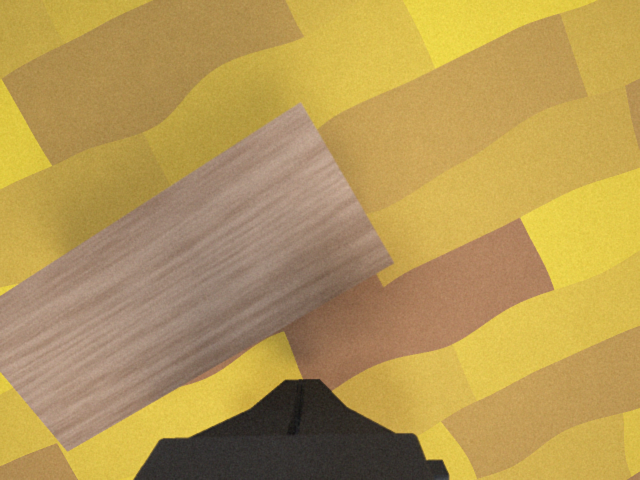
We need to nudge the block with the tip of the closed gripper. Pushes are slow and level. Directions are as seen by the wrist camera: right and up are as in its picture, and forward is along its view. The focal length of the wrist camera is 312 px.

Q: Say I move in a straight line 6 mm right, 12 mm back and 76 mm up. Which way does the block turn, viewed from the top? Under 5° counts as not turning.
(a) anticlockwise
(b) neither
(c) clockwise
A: a

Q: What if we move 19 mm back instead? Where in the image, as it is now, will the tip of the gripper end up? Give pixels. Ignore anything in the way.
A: [300, 407]
